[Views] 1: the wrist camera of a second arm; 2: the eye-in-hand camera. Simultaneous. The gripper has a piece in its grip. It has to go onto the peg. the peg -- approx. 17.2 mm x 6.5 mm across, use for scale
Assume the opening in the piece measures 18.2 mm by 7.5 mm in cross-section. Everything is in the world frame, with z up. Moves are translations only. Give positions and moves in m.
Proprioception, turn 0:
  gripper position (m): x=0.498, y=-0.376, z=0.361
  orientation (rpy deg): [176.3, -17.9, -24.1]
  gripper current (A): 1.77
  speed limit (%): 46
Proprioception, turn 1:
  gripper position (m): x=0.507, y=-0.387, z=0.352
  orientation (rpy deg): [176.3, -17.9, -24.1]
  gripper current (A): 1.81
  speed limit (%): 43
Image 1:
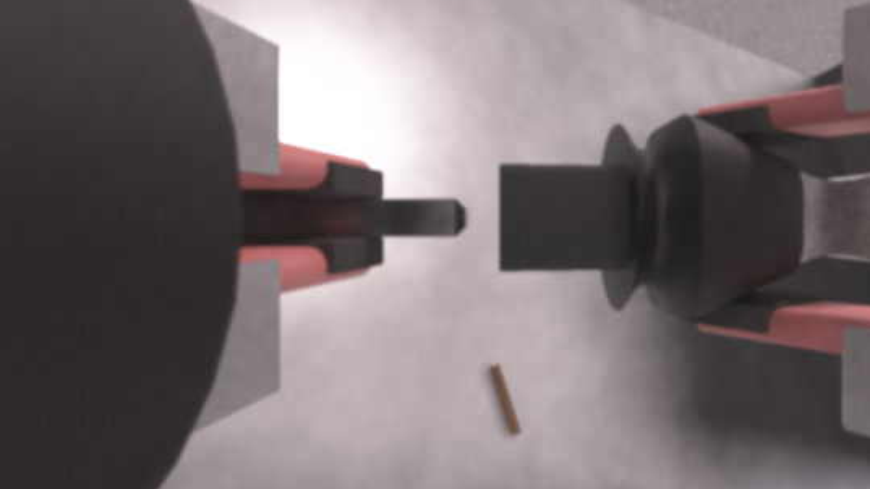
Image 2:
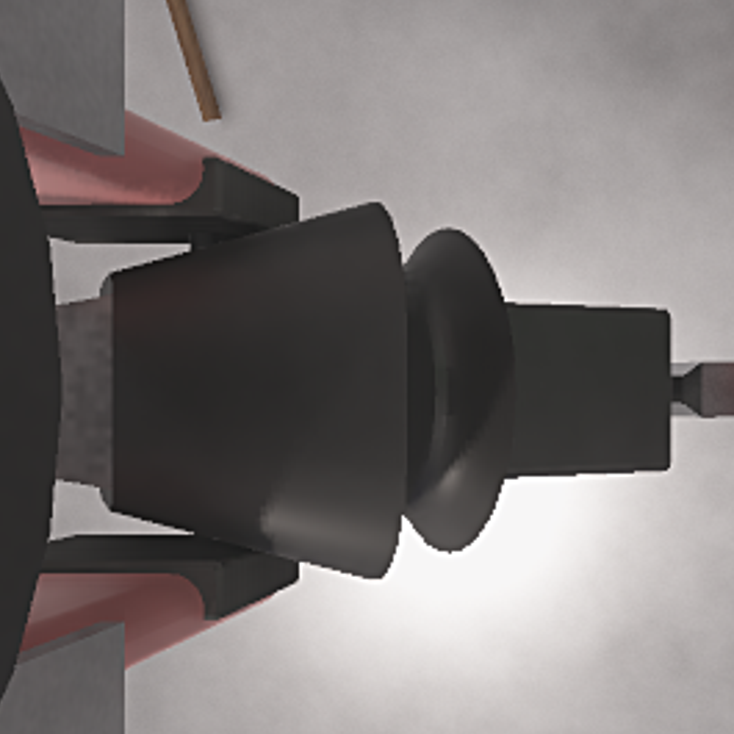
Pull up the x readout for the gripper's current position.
0.507
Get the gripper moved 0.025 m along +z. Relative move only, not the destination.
x=0.000, y=0.000, z=0.025
